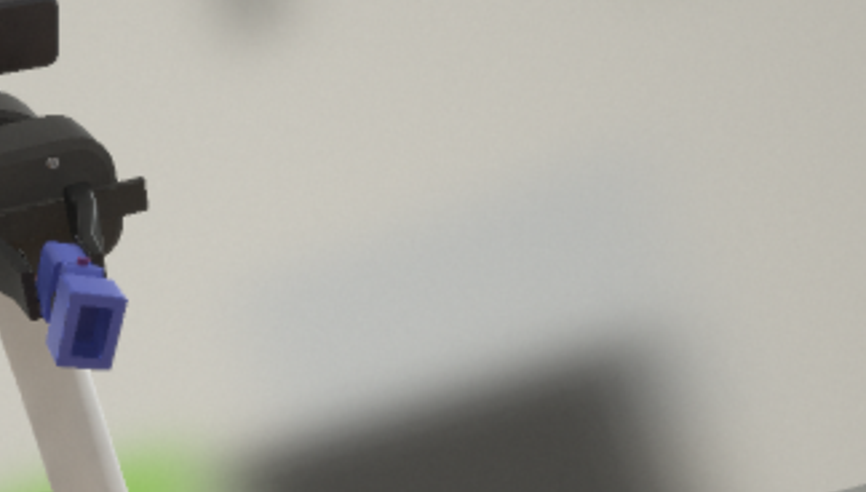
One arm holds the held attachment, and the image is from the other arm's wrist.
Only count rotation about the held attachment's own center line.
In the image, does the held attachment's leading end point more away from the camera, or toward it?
Toward
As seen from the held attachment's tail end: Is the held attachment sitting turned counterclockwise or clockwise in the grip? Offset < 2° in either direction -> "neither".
Counterclockwise
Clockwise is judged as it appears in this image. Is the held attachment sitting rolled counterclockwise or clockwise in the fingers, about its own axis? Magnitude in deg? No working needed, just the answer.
Clockwise, 22°
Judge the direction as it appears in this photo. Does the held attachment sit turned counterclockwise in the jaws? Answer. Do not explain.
No
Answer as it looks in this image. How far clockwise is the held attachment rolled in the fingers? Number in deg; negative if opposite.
22
